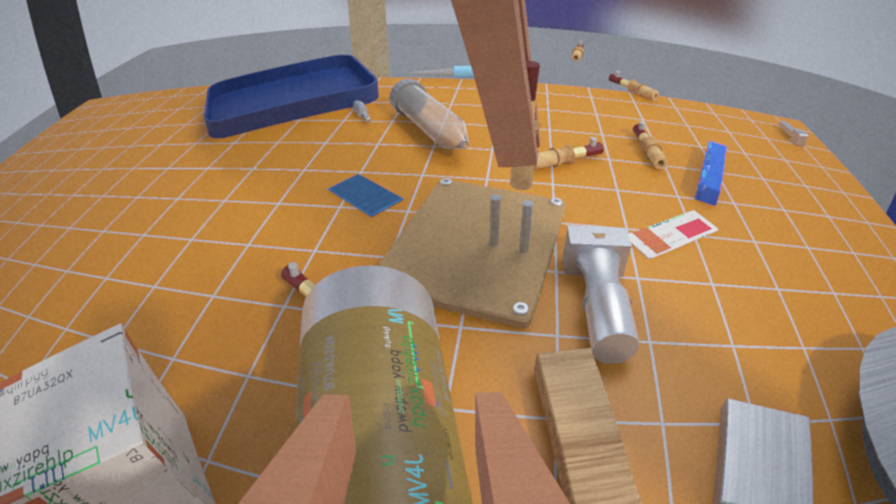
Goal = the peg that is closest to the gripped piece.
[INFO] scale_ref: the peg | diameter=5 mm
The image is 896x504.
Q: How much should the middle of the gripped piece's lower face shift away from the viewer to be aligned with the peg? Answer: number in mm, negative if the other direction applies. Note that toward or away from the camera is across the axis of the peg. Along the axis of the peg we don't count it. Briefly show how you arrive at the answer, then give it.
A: Leading end at (521, 184), peg at (528, 203)
Gap along the axis ≈ 9.7 mm
Pushed straight on, it lands at (519, 202)
Its miss has a component of 0.0 px away from the viewer
Scale that way ≈ 1.18 px/mm
Offset = 0.0 / 1.18 = 0.0 mm
Final answer: 0.0
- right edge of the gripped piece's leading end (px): (532, 185)
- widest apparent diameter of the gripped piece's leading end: 22 px
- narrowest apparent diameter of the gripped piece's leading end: 11 px
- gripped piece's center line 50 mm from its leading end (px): (528, 79)
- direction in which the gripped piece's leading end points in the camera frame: [0.01, 0.77, 0.63]
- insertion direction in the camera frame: [0.01, 0.77, 0.63]
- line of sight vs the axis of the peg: 57°
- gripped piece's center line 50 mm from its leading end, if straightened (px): (528, 79)
